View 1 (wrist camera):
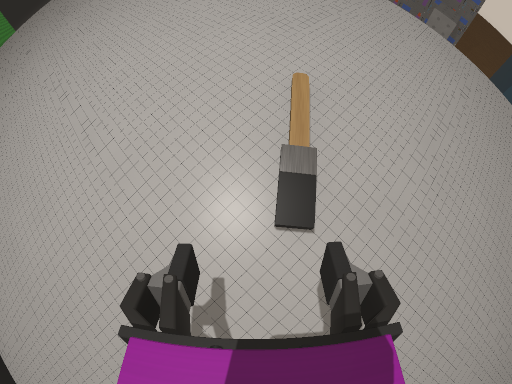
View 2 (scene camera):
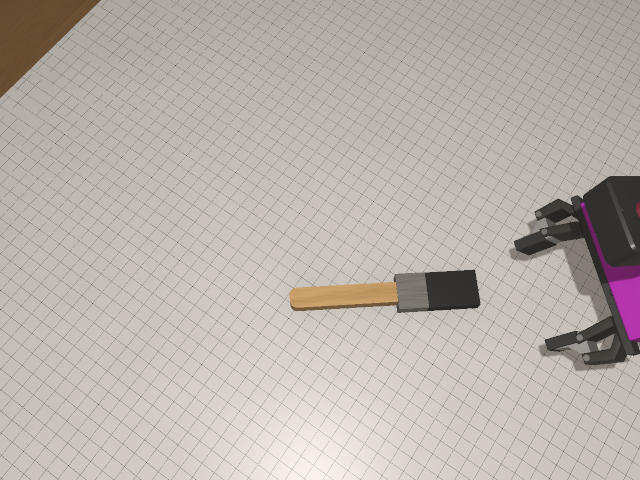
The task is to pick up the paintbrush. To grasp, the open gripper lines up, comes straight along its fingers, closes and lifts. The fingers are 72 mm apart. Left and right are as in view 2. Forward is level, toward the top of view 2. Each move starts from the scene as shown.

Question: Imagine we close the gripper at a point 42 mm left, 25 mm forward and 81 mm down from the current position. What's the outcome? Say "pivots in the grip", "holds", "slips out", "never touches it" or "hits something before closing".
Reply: hits something before closing

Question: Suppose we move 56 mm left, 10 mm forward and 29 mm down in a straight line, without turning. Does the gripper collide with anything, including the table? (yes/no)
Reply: no

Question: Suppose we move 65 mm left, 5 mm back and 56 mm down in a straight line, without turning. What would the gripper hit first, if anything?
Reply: The paintbrush

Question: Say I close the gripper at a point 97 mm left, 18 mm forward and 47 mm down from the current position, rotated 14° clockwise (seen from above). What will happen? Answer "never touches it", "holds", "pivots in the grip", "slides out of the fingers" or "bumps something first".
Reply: holds

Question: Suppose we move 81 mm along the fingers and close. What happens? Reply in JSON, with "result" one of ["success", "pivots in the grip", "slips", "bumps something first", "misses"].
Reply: {"result": "bumps something first"}

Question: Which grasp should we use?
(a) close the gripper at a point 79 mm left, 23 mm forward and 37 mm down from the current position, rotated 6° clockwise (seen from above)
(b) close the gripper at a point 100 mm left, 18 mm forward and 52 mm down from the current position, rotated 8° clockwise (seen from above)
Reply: (b)
